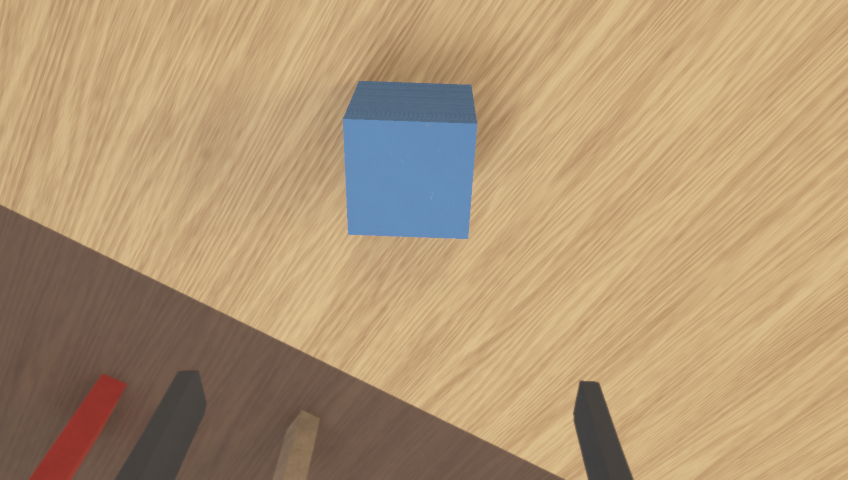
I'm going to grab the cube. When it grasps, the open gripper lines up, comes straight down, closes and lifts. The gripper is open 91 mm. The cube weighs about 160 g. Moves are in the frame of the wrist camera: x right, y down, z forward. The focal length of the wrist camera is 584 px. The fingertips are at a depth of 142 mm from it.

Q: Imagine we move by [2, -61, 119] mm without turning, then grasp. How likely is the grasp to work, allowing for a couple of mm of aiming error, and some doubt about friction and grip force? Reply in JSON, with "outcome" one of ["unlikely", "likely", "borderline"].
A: {"outcome": "borderline"}

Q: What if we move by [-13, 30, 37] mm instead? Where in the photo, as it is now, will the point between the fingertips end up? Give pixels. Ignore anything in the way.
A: [352, 457]

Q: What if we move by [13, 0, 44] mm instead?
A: [436, 355]

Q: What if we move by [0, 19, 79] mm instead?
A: [401, 387]

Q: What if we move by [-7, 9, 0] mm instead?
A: [360, 428]

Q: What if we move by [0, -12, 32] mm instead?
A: [395, 323]

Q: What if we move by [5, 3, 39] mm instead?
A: [411, 368]

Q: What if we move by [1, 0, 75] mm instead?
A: [404, 339]

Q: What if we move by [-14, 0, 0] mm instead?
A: [329, 391]
